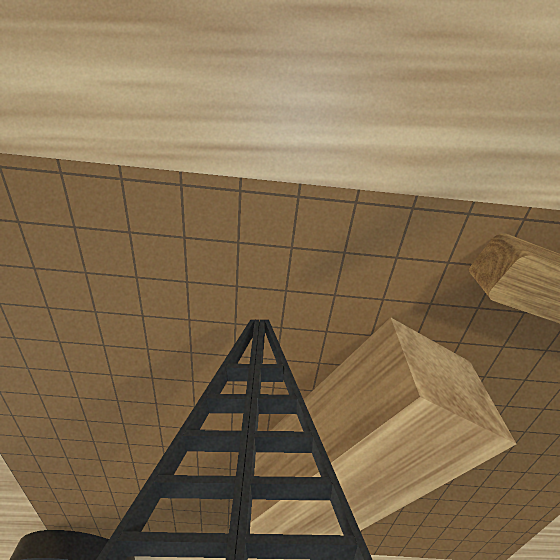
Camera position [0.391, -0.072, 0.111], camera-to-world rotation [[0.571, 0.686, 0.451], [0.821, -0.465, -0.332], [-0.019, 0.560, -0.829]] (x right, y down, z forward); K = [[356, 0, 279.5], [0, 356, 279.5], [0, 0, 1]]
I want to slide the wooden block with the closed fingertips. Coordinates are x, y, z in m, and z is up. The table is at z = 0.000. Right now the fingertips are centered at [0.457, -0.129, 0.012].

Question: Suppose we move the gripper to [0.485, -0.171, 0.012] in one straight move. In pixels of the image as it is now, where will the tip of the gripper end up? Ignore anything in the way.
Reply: [222, 406]

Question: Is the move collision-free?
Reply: Yes

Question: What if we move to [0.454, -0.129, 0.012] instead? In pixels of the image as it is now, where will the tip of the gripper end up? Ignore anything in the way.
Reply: [255, 320]
